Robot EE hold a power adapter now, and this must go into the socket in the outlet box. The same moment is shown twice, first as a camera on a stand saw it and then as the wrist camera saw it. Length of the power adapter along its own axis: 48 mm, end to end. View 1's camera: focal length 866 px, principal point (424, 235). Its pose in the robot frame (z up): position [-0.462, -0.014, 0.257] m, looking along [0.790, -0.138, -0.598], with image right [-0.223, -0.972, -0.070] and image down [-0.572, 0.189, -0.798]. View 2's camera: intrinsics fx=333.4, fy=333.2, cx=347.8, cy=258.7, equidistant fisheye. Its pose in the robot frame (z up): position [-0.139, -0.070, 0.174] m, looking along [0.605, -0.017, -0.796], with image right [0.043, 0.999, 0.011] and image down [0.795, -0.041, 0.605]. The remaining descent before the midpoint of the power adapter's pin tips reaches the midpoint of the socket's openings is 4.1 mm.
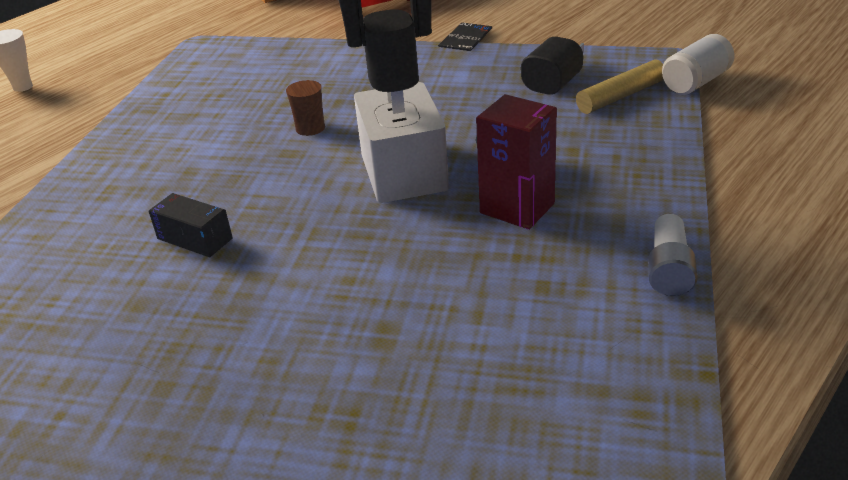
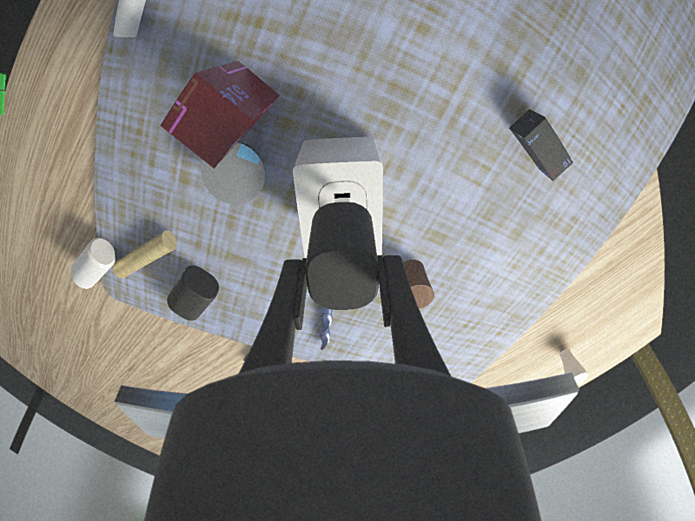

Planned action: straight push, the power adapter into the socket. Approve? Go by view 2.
Yes. It's lined up and straight, so push it straight in.
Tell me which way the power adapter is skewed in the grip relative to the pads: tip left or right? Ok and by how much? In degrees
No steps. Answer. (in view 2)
0 deg
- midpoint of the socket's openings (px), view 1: (397, 114)
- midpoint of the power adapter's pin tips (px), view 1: (396, 107)
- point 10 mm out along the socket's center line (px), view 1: (395, 97)
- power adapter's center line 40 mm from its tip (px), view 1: (389, 34)
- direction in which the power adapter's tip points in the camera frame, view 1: [0.07, 0.80, 0.59]
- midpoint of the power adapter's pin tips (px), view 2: (342, 212)
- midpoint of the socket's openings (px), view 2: (342, 208)
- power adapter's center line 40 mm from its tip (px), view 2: (342, 268)
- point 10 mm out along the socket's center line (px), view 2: (342, 218)
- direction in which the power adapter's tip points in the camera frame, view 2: [-0.01, -0.61, 0.79]
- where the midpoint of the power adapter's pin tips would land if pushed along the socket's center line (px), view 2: (342, 208)
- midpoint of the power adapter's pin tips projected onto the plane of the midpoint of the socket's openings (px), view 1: (397, 114)
